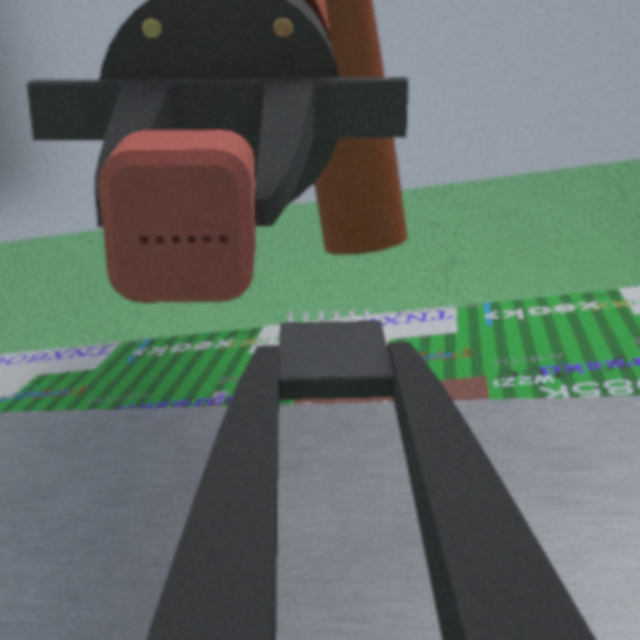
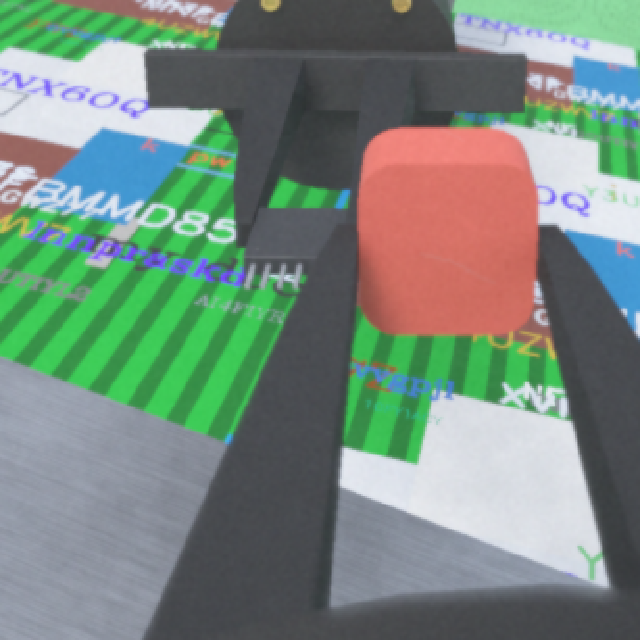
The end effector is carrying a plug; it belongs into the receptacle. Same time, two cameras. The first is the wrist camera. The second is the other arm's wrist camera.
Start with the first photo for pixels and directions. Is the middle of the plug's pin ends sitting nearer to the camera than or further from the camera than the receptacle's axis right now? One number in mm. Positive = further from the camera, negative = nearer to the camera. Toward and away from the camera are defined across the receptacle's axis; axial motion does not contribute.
11
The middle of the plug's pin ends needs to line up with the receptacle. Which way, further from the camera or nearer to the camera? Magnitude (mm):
11 mm nearer
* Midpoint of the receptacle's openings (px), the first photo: [183, 240]
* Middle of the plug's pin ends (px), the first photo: [328, 313]
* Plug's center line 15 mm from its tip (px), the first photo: [332, 352]
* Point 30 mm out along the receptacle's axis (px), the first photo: [159, 314]
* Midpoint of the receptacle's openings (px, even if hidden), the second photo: [437, 212]
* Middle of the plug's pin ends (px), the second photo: [287, 287]
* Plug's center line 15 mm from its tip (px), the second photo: [297, 244]
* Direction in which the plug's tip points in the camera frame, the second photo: [0.00, 0.34, -0.94]
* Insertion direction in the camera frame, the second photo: [0.00, 0.34, -0.94]
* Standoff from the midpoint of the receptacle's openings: 0 mm
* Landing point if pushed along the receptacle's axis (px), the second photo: [287, 287]
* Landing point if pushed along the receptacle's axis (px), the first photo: [328, 312]
